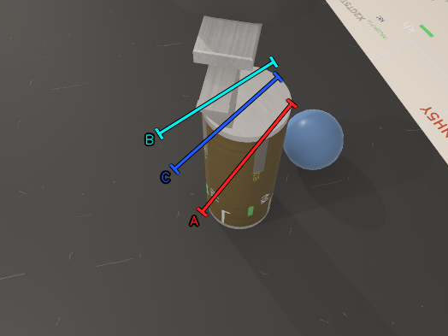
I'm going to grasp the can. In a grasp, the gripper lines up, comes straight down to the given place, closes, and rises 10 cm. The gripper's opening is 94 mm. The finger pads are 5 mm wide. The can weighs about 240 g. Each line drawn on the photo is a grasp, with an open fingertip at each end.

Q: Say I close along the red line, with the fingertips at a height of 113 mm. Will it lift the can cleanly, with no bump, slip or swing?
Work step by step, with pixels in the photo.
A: Open fingertips: (202, 211) and (291, 103)
Way in: clear.
The fingers overlap it by 21 mm from their tips.
They meet a corner or a slope.
That's too steep for friction to hold.
Answer: No
